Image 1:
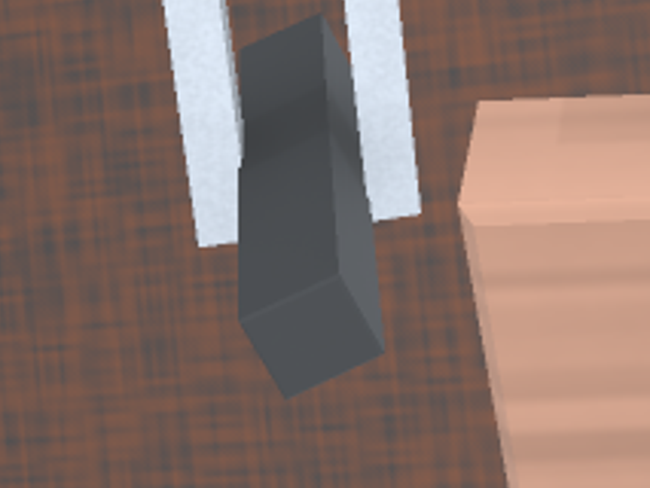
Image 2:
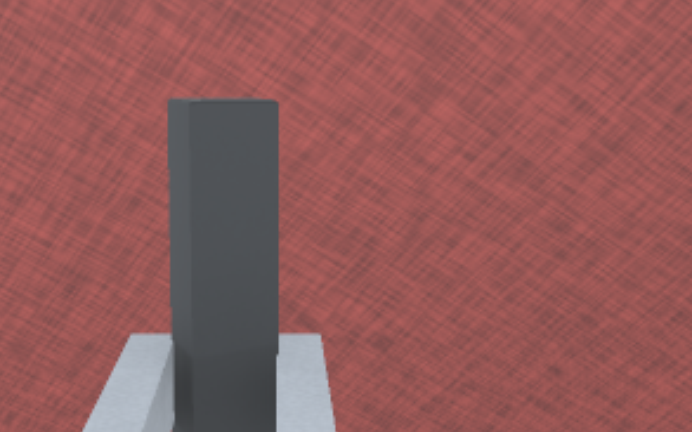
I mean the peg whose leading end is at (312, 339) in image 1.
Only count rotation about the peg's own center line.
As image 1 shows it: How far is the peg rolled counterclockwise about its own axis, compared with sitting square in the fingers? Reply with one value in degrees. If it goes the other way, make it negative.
19

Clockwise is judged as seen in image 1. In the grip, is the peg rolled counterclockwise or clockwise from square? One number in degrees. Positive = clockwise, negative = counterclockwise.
-19

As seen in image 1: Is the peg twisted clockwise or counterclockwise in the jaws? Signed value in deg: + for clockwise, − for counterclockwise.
-19
